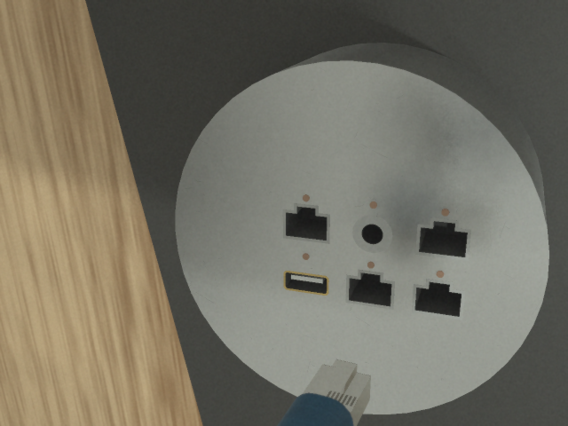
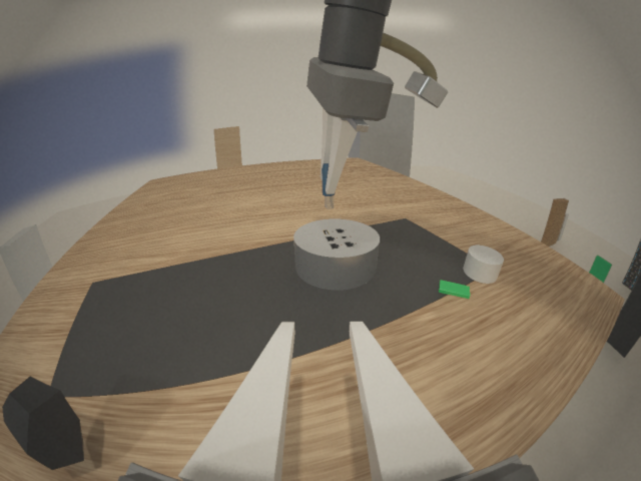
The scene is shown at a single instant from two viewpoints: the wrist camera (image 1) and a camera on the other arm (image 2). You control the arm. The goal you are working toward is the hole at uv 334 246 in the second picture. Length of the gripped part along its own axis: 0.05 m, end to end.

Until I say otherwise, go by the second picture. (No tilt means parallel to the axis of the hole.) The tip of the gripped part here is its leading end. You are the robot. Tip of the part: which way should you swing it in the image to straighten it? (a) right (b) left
b
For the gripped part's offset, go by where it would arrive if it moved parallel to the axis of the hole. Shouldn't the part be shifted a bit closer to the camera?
Yes
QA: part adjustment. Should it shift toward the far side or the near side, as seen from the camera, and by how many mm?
Near side, 14.7 mm
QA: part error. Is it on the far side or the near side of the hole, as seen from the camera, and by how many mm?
Far side, 14.7 mm
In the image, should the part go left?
No
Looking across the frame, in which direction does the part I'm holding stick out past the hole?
To the left.
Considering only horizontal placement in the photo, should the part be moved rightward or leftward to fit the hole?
It should be moved rightward.
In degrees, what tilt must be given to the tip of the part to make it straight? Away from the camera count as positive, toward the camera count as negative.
+5°
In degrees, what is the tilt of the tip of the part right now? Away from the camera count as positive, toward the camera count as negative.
-5°
